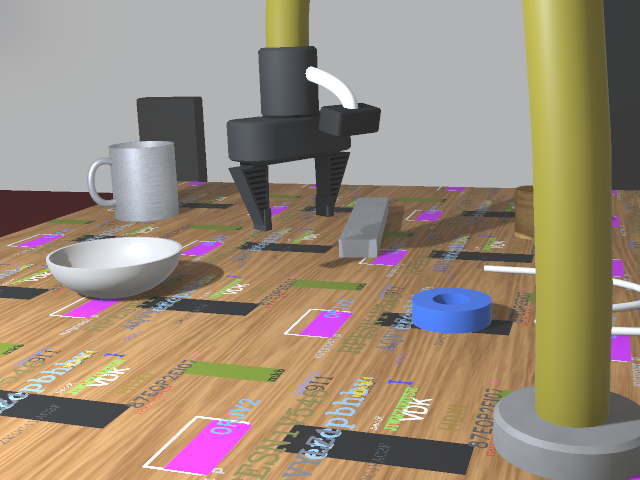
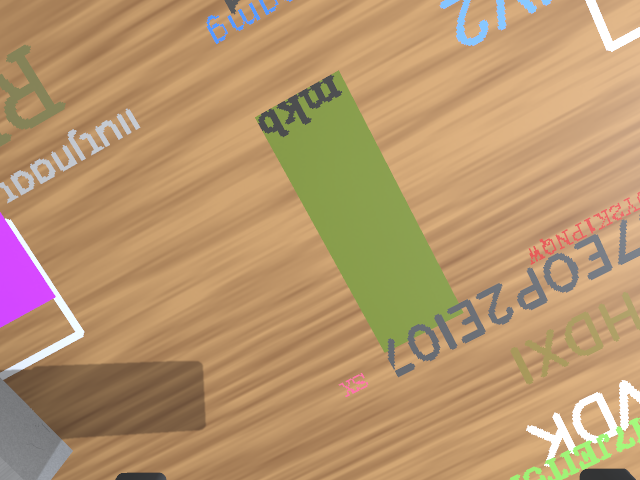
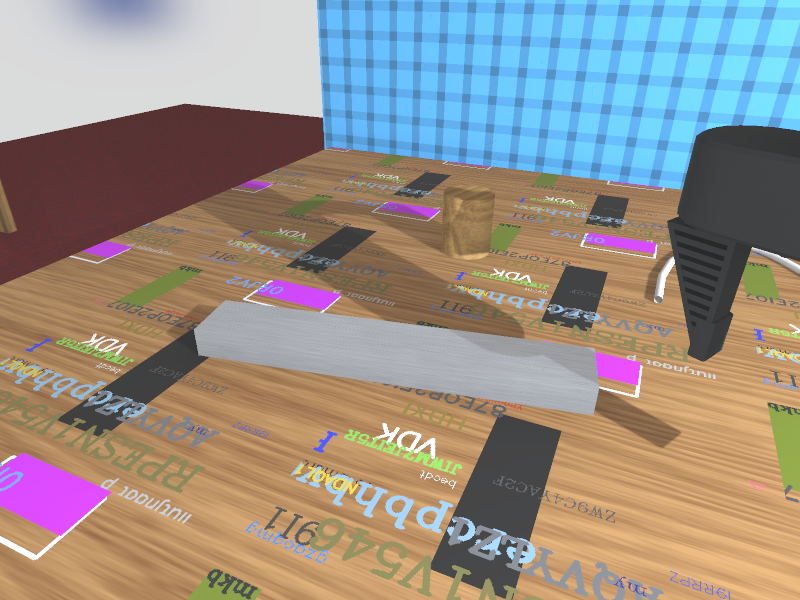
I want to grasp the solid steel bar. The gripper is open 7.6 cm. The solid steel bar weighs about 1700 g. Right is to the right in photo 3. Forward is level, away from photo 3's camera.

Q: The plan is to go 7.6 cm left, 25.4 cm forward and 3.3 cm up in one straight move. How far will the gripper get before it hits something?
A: All the way
